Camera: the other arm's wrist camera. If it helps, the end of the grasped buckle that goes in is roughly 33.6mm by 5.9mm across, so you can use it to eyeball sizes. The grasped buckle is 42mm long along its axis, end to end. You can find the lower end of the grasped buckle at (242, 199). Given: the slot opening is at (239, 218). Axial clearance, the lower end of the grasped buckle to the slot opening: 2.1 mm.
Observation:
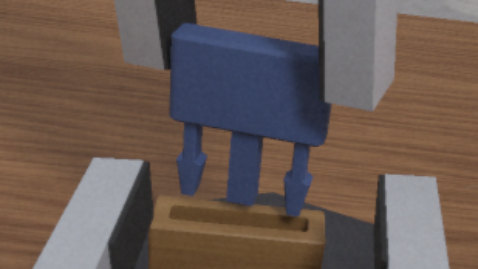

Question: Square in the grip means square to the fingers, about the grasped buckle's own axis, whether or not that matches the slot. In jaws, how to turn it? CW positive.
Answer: +13°
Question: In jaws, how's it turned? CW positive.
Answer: -13°
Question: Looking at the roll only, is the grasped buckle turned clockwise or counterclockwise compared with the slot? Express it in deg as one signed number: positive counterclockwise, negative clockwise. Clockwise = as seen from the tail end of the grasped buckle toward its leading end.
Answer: -10
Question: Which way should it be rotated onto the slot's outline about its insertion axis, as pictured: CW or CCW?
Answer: CCW
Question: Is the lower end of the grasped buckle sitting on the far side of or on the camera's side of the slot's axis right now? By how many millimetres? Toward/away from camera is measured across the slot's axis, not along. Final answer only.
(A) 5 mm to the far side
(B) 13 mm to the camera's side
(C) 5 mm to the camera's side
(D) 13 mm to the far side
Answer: A
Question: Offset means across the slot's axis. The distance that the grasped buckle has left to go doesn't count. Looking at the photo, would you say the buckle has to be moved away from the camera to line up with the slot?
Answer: No
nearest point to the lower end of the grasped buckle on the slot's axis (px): (240, 211)
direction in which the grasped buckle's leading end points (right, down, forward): [-0.11, 0.86, 0.49]
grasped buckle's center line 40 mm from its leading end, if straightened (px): (255, 50)
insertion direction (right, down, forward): [-0.11, 0.86, 0.49]
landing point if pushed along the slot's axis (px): (241, 206)
